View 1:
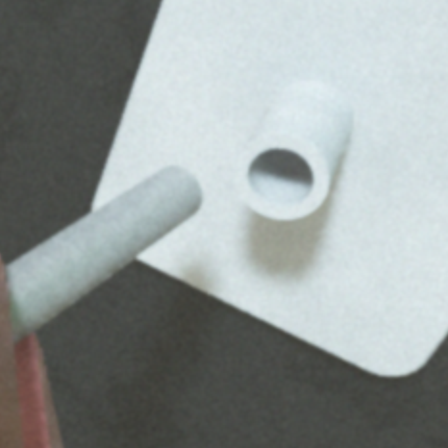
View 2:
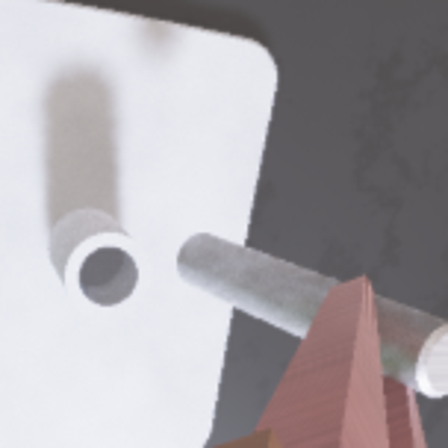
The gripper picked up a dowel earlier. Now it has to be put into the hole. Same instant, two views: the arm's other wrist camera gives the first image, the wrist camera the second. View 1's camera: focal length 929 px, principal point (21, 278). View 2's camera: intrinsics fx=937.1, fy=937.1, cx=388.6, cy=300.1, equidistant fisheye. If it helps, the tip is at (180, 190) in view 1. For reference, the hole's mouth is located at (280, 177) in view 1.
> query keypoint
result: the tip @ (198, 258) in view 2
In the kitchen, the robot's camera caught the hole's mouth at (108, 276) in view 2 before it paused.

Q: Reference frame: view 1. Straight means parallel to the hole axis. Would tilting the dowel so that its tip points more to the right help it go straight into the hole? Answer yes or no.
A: no
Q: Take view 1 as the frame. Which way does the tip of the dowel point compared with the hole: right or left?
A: Right
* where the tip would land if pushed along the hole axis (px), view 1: (191, 173)
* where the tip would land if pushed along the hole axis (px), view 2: (188, 250)
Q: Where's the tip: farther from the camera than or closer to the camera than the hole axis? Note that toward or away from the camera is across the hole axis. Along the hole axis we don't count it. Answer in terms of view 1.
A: farther
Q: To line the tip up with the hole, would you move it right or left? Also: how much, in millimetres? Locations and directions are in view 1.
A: right, 18.5 mm
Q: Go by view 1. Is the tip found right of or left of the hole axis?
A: left
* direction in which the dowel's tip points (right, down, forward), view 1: [0.64, -0.42, 0.64]
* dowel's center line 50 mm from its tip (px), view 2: (324, 311)
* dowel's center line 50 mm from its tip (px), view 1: (48, 279)
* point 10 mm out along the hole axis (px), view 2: (116, 286)
